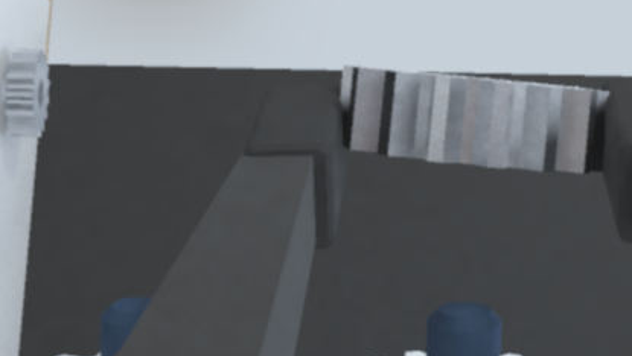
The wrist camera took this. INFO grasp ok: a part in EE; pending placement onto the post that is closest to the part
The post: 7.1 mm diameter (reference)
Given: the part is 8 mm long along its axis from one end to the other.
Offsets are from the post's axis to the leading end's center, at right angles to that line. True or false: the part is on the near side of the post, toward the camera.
False
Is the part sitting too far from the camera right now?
Yes
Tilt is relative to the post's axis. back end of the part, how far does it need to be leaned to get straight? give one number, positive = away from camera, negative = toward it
-9°
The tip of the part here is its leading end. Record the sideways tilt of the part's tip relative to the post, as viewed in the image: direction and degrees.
Left, 4°
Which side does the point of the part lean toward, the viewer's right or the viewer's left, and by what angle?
The viewer's left, 4°
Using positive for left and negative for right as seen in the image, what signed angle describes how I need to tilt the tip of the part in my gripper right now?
-4°
